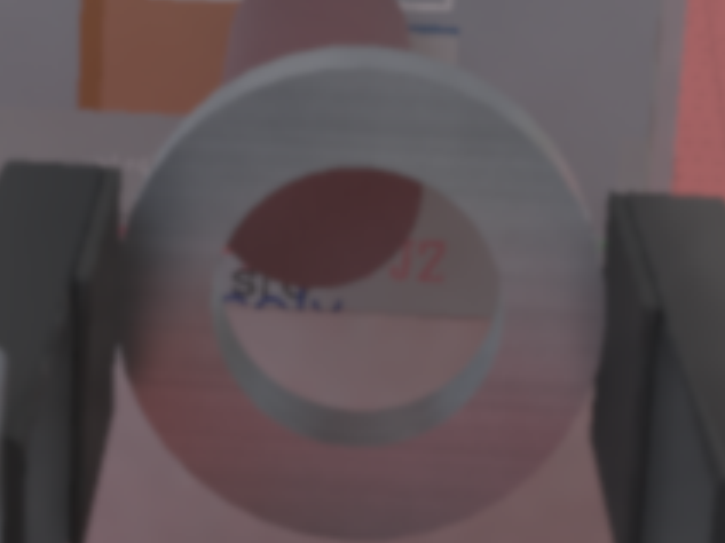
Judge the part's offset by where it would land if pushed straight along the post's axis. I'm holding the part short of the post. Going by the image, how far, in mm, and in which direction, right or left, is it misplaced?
4.0 mm, right

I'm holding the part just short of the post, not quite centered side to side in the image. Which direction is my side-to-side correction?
Leftward.

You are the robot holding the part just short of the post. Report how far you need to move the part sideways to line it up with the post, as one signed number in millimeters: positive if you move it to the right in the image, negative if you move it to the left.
-4.0 mm

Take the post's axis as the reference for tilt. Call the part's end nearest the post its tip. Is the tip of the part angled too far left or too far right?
Too far right

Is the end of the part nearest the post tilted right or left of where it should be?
right

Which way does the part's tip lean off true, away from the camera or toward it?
Away

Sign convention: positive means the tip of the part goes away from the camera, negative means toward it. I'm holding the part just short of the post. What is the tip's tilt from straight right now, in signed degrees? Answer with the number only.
4

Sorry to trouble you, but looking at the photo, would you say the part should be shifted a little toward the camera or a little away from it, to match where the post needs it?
toward

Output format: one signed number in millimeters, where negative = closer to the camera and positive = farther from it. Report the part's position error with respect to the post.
2.8
